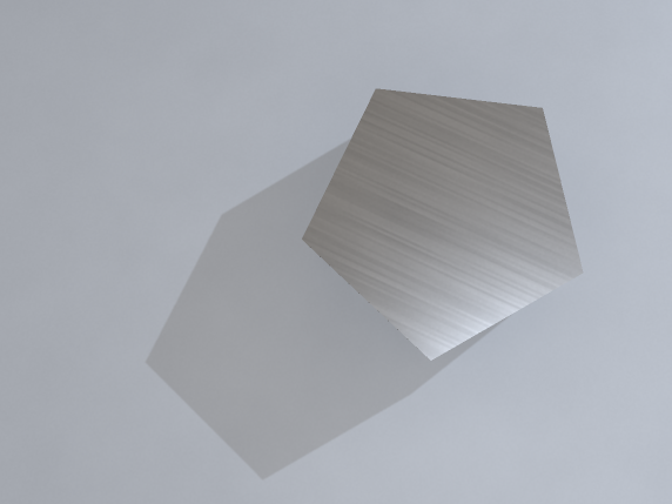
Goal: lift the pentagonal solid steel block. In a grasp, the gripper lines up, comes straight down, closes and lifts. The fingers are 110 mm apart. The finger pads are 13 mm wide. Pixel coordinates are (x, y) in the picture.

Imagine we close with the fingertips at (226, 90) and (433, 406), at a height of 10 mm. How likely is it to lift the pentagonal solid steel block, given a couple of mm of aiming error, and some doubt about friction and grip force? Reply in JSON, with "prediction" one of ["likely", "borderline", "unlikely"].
{"prediction": "borderline"}
